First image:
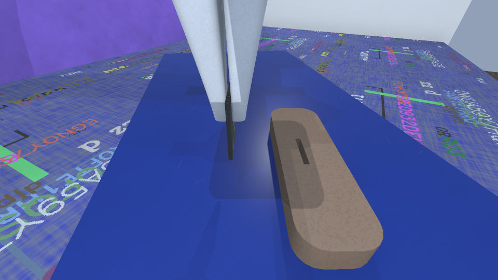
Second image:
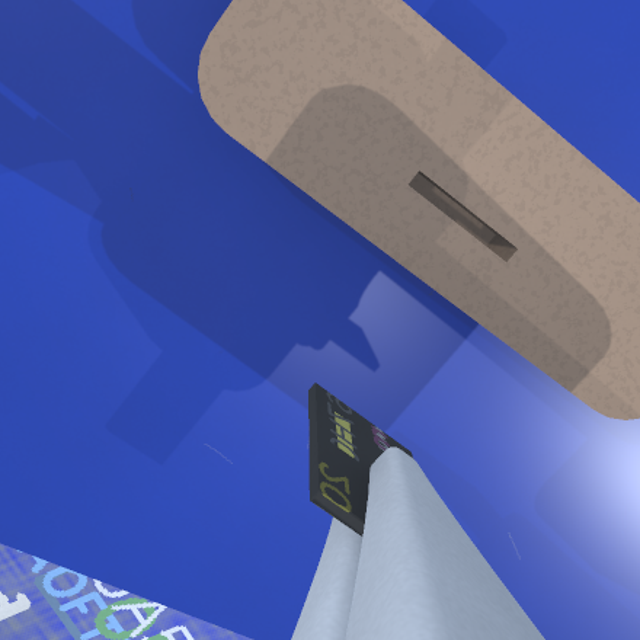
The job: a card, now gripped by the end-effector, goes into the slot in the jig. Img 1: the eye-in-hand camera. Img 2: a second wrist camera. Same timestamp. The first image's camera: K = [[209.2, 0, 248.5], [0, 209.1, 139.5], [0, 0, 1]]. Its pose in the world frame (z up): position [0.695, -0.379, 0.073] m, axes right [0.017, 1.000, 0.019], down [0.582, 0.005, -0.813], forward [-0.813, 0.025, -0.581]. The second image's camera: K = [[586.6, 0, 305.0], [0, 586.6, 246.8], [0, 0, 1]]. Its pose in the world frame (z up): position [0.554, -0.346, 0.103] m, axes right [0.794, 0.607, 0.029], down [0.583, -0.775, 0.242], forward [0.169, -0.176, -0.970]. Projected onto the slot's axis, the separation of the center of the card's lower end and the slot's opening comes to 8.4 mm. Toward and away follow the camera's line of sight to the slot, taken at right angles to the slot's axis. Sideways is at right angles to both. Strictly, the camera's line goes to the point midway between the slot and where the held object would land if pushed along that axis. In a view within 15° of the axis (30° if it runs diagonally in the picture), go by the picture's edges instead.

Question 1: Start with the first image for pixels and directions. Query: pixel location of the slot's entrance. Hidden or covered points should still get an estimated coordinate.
[301, 150]
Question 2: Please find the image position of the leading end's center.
[232, 146]
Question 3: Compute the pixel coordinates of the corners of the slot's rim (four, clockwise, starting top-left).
[295, 138], [300, 138], [309, 164], [303, 164]
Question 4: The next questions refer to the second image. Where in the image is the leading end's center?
[360, 421]
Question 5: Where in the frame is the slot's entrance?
[463, 217]
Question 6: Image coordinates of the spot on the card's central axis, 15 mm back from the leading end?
[368, 468]
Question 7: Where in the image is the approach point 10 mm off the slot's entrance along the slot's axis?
[480, 228]
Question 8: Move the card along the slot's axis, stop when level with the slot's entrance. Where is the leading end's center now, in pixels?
[355, 399]
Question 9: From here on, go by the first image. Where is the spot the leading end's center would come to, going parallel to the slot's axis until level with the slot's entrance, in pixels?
[232, 157]
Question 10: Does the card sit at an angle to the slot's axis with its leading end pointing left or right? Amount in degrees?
right, 1°
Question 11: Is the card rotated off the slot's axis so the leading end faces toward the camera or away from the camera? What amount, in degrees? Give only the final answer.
toward, 1°
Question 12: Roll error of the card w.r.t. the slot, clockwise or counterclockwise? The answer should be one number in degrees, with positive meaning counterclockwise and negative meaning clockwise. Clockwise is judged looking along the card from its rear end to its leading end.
-1
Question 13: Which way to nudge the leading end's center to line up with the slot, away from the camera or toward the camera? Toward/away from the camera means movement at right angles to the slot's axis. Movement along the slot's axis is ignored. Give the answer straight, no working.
away
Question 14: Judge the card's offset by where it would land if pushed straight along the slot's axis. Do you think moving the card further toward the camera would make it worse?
Yes
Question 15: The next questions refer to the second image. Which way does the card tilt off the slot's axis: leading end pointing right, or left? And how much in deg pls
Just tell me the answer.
right, 1°
